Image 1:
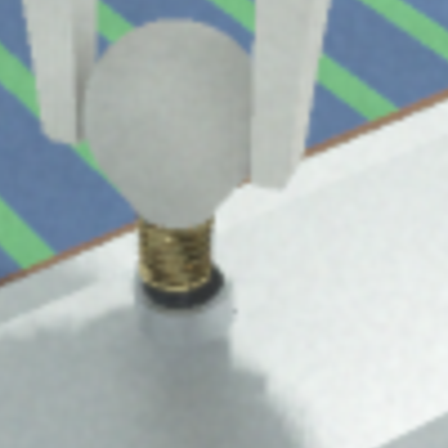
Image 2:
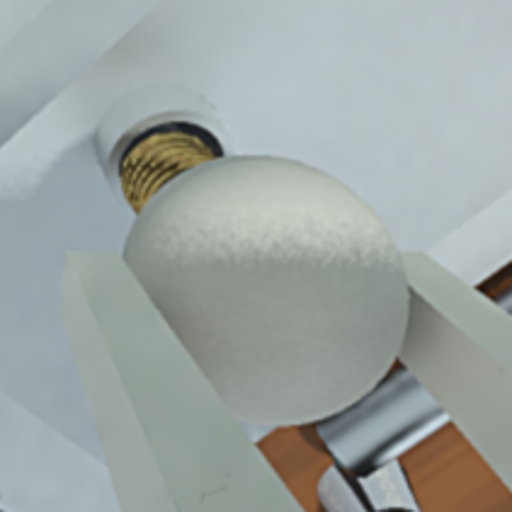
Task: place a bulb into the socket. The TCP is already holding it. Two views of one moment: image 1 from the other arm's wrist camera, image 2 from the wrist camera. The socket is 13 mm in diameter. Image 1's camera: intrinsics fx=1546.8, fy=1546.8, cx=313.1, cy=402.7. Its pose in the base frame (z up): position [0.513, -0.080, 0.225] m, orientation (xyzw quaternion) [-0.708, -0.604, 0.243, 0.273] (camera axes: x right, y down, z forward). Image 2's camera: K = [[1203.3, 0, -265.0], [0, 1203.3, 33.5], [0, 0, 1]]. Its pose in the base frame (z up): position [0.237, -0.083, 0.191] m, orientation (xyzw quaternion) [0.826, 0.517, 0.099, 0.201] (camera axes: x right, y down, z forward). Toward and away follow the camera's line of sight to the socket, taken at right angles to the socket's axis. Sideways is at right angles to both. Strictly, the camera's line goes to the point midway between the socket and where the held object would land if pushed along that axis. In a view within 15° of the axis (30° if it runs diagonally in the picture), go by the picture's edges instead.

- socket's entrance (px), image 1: (183, 281)
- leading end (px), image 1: (174, 270)
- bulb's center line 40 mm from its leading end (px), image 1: (177, 37)
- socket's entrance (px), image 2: (171, 166)
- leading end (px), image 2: (166, 174)
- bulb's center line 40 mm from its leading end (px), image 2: (313, 354)
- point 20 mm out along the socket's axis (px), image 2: (222, 262)
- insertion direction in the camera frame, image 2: [0.04, -0.43, 0.90]
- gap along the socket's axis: 0.0019 m
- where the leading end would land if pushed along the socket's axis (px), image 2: (161, 166)
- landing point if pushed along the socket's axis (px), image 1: (175, 279)
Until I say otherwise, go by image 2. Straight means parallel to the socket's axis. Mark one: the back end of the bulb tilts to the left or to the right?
right
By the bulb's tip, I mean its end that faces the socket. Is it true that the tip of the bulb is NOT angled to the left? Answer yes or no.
no
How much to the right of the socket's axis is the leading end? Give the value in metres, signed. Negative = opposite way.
-0.0010
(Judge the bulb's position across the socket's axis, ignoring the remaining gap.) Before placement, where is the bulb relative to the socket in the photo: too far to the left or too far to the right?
It's too far to the left.
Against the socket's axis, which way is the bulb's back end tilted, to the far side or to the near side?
near side
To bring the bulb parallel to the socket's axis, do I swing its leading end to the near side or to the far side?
near side
